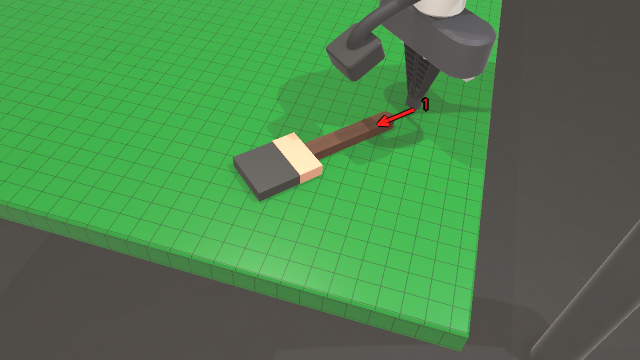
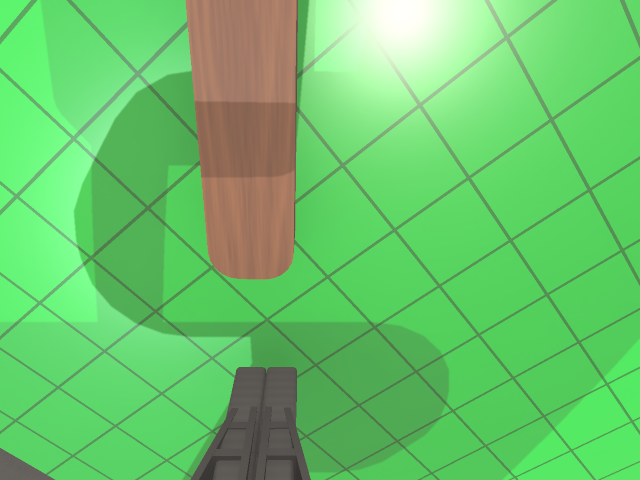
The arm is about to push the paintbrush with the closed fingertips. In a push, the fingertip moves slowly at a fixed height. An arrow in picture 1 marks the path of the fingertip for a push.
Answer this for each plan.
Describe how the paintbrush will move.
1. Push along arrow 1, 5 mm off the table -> It slides along with almost no turn.
